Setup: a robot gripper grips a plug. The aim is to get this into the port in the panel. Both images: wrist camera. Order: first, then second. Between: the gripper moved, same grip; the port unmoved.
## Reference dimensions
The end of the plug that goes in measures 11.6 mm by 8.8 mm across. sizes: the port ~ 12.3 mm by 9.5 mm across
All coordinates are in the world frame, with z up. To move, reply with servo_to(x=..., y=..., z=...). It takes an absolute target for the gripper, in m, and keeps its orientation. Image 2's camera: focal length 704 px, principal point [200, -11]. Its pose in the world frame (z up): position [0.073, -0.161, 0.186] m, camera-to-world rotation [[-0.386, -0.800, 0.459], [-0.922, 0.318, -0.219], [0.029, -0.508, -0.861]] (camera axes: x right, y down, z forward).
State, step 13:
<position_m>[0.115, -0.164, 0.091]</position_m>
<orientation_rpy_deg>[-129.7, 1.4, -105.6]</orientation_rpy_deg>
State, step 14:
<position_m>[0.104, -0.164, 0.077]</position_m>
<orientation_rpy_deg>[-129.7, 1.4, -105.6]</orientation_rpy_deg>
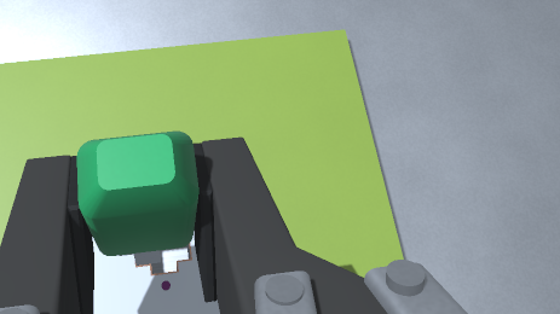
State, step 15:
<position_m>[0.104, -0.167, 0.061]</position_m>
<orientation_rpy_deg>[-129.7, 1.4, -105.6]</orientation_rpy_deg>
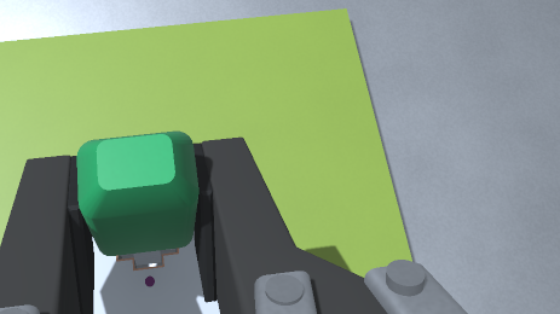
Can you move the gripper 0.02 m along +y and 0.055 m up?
servo_to(x=0.104, y=-0.147, z=0.116)
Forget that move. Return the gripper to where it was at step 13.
servo_to(x=0.115, y=-0.164, z=0.091)
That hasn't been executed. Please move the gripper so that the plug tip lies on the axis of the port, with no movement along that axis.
servo_to(x=0.104, y=-0.167, z=0.061)
